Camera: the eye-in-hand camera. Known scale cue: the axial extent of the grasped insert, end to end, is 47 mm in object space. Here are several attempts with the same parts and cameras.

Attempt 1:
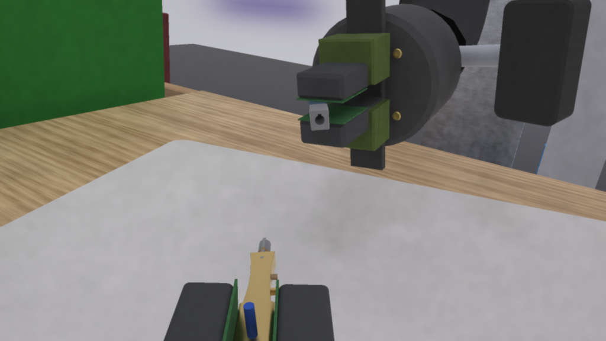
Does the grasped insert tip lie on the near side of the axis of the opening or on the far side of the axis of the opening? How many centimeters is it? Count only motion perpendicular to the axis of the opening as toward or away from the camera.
far side, 2.17 cm
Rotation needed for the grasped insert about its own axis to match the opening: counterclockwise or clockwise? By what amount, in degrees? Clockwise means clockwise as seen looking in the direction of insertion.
counterclockwise, 1 deg
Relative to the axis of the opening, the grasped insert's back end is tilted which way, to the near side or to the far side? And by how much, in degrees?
0 deg
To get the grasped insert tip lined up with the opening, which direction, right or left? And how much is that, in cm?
right, 2.04 cm
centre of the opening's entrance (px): (319, 120)

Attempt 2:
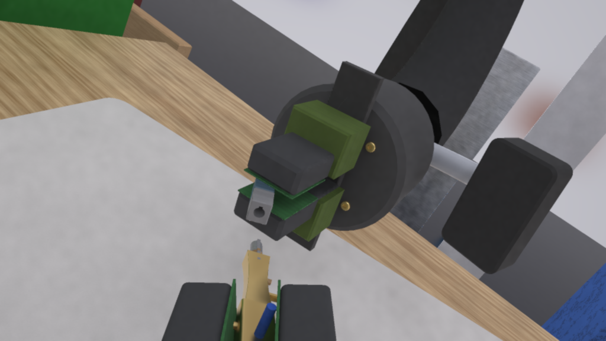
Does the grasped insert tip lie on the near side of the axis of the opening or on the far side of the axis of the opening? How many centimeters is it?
near side, 0.31 cm
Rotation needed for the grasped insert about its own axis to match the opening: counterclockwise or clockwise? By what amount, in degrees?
counterclockwise, 5 deg
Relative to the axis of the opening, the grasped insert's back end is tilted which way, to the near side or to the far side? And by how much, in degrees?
near side, 5 deg
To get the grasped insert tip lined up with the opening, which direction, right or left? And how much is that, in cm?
left, 0.09 cm
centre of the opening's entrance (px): (259, 212)

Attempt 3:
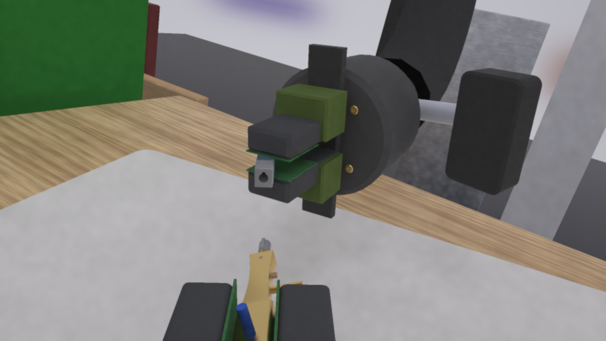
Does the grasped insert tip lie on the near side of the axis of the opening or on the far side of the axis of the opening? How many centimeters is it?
near side, 0.26 cm
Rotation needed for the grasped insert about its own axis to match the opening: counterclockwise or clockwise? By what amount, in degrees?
clockwise, 14 deg
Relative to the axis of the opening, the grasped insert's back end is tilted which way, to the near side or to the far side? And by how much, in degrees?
0 deg
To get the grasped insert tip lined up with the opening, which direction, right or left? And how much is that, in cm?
left, 0.38 cm
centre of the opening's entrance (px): (263, 178)

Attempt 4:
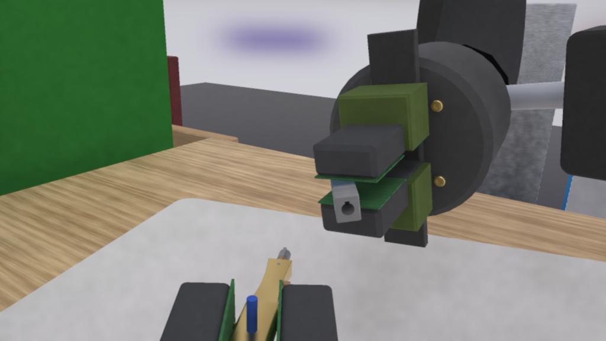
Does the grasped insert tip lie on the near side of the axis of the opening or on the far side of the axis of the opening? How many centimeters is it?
far side, 1.14 cm
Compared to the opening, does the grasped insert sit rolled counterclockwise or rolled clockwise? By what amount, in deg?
clockwise, 10 deg
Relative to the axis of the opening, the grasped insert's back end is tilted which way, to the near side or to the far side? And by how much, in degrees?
near side, 3 deg
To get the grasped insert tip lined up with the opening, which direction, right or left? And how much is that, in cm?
right, 2.09 cm
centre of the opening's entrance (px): (347, 209)

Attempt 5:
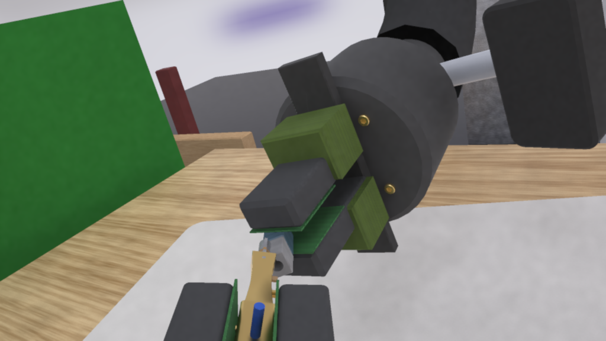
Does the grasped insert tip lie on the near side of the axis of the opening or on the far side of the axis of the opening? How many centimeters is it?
near side, 0.93 cm
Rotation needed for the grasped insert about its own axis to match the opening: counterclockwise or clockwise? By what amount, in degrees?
counterclockwise, 31 deg
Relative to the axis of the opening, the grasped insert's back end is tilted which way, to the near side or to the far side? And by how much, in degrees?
0 deg
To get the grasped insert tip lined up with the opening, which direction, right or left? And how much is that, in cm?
right, 0.43 cm
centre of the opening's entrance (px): (276, 266)

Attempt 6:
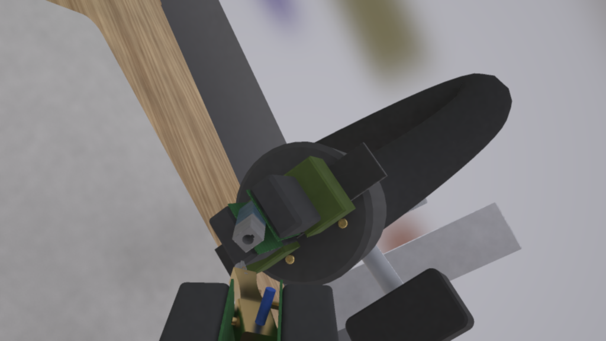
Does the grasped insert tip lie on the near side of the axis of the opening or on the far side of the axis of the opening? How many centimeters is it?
near side, 0.29 cm
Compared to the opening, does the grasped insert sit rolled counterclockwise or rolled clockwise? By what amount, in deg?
counterclockwise, 32 deg
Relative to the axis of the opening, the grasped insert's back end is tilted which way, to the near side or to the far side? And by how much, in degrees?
near side, 16 deg
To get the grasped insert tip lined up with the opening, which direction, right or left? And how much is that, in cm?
right, 0.08 cm
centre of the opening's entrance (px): (247, 239)
